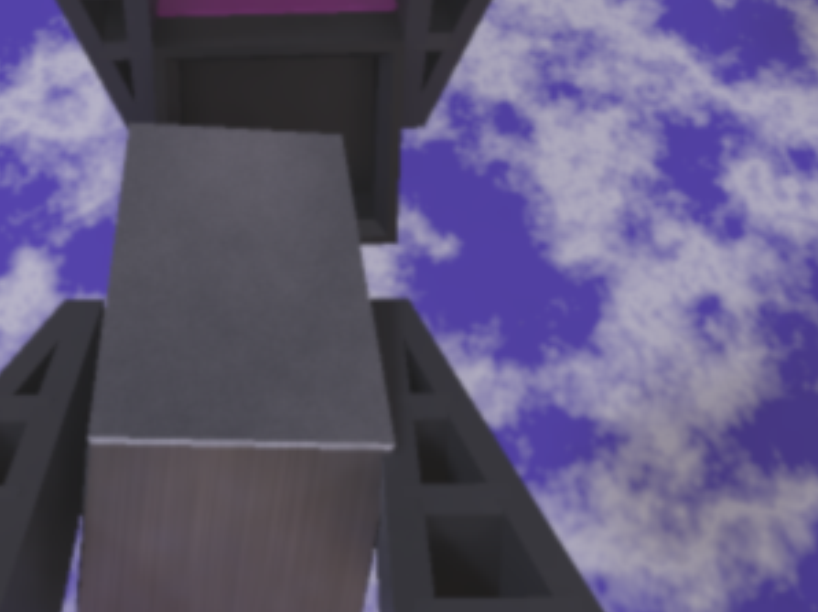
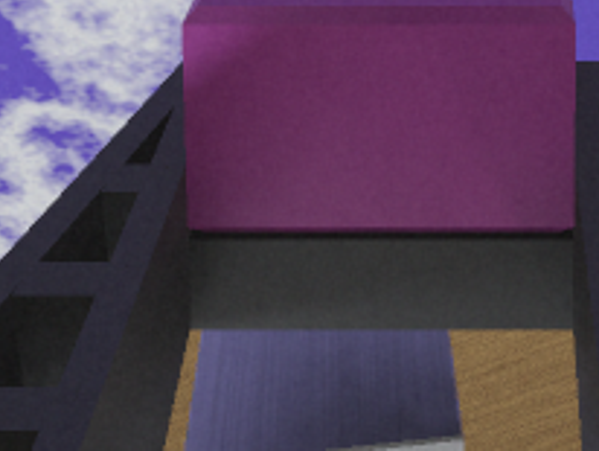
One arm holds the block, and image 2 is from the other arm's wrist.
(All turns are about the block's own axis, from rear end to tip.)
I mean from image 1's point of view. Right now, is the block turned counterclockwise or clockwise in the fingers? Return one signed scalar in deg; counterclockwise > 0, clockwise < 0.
-6.8

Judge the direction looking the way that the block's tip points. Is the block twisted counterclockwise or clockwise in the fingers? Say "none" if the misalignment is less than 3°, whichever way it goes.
Clockwise

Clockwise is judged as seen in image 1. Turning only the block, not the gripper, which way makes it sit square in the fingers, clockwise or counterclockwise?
Counterclockwise
